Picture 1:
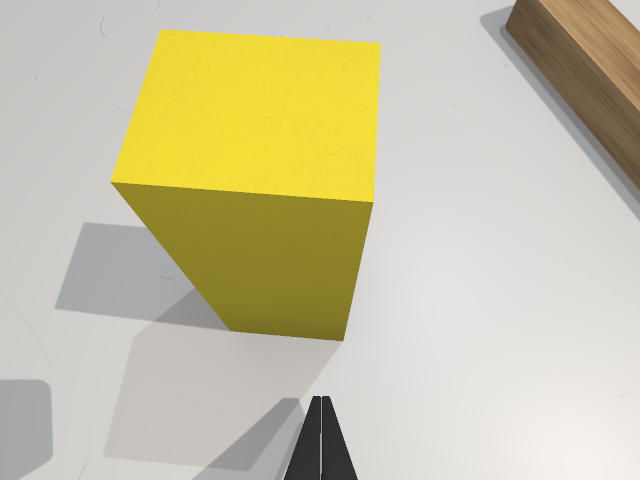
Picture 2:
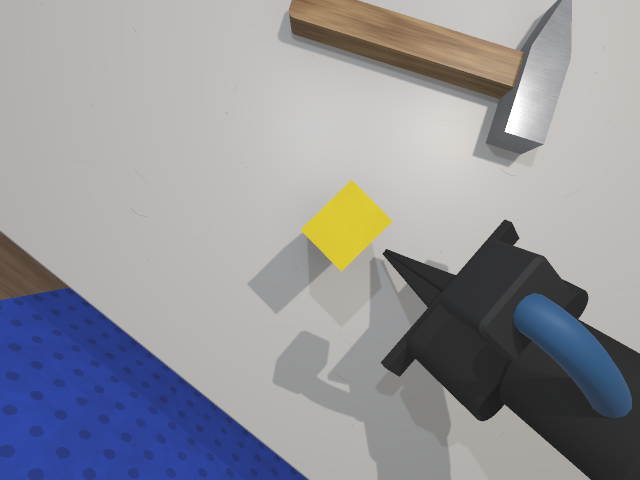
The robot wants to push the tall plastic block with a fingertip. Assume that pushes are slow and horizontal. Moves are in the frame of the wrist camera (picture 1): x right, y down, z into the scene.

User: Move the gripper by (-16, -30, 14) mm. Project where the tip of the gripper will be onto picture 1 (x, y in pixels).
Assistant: (272, 302)

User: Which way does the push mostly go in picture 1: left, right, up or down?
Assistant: up

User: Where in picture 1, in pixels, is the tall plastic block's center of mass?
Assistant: (280, 234)

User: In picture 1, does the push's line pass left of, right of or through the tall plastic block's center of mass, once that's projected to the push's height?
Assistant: Left of it

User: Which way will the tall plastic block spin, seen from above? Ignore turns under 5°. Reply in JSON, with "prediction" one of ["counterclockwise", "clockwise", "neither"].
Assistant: {"prediction": "clockwise"}

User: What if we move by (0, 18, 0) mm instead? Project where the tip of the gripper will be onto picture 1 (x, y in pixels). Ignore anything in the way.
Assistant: (322, 467)
